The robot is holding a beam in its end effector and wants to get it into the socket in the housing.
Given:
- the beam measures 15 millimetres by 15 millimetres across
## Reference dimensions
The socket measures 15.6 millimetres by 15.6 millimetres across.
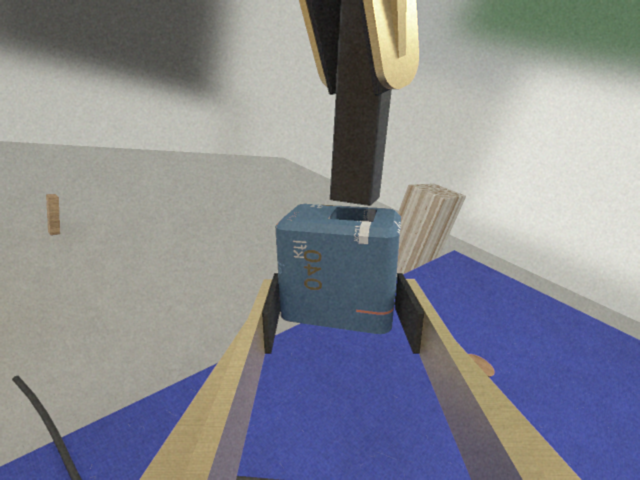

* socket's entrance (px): (353, 213)
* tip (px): (355, 198)
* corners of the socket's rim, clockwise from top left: (336, 207), (377, 209), (373, 222), (327, 218)
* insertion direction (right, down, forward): [0.01, 0.93, 0.36]
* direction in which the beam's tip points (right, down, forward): [-0.05, 0.93, 0.36]
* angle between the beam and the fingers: 22°
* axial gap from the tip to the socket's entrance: 5 mm
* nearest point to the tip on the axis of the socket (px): (354, 199)
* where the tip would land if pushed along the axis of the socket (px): (354, 212)
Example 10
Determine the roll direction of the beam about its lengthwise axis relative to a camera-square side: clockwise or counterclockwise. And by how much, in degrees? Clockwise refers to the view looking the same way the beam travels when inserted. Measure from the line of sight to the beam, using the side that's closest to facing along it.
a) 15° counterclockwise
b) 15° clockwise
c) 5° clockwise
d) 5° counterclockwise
b
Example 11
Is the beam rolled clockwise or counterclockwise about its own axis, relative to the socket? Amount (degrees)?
clockwise, 8°
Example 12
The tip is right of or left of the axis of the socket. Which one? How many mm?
0 mm
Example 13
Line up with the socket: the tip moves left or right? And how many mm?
0 mm
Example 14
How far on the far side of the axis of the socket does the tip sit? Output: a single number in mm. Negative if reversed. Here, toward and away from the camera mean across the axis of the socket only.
2
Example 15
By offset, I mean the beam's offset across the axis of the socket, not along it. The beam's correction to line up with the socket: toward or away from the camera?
Toward
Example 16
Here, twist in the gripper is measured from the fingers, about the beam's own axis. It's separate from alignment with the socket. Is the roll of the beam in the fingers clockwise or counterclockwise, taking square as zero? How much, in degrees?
counterclockwise, 32°
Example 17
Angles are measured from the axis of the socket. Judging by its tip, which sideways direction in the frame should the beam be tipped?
Right
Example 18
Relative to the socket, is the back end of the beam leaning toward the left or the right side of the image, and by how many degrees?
Toward the right side, 3 degrees
